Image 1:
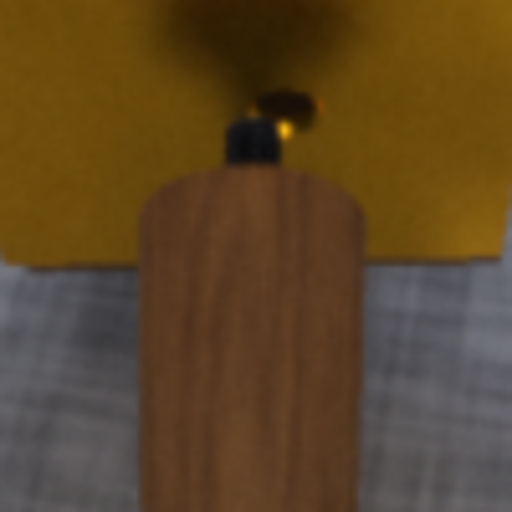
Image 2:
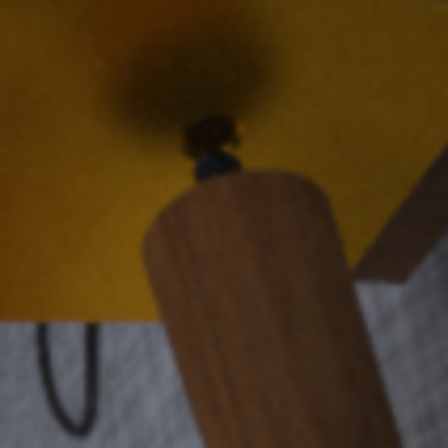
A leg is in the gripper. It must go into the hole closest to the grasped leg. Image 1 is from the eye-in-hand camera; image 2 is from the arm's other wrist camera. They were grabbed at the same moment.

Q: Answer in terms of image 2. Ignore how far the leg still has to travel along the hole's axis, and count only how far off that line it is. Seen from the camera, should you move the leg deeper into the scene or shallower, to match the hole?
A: Shallower
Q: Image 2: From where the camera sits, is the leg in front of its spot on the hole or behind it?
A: behind
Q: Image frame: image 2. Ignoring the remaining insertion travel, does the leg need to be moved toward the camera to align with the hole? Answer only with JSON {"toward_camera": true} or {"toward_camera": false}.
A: {"toward_camera": true}
